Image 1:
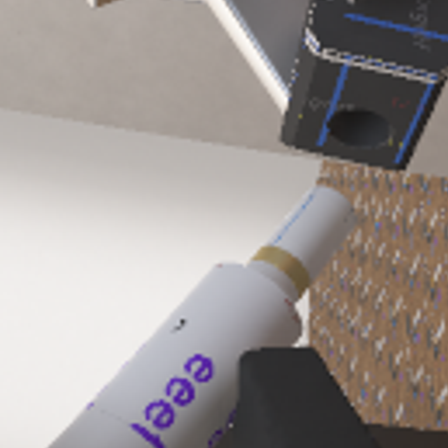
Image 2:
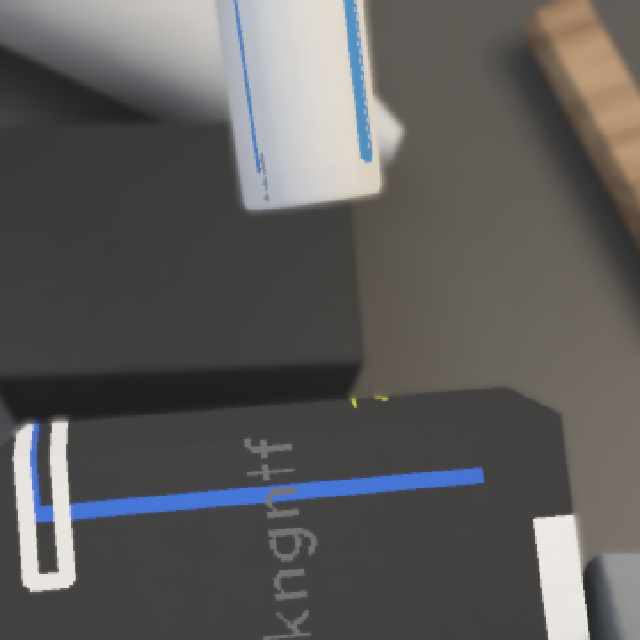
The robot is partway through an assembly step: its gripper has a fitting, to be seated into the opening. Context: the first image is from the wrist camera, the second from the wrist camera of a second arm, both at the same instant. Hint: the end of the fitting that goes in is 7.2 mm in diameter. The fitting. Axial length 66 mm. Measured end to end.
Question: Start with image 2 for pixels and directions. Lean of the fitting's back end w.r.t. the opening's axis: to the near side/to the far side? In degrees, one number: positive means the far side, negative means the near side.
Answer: -23.8
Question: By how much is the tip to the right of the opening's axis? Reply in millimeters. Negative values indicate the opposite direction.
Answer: 1
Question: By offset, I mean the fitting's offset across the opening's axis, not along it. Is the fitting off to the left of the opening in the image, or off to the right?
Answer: It's off to the right.
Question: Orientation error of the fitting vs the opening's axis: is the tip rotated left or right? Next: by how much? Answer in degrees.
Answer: 1.2° right
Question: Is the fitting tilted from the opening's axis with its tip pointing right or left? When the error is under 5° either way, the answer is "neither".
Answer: neither
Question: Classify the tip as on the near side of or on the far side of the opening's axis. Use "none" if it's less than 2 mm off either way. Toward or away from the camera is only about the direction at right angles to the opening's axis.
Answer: none
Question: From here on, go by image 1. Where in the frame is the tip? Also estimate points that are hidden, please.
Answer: [332, 208]
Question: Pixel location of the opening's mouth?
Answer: [359, 129]
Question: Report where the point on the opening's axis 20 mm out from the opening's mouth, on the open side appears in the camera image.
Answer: [334, 270]
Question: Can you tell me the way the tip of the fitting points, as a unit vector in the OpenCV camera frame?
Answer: [0.64, -0.54, 0.55]
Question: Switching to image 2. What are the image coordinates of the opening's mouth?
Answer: [322, 430]
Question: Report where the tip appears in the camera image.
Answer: [313, 201]
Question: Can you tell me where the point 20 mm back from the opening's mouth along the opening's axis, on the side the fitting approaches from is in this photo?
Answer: [284, 64]
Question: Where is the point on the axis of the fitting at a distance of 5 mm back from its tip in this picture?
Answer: [300, 97]
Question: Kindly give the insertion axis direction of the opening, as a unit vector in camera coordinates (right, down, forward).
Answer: [0.10, 0.99, -0.10]
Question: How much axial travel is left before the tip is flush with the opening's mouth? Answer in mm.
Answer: 12 mm
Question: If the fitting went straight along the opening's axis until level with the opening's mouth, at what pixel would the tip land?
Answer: [336, 424]
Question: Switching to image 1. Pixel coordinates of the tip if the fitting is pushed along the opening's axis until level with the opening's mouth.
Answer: [346, 128]
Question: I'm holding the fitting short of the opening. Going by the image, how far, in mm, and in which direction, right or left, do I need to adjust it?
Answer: 2 mm, right
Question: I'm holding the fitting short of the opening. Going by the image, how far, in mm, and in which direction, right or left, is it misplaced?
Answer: 2 mm, left
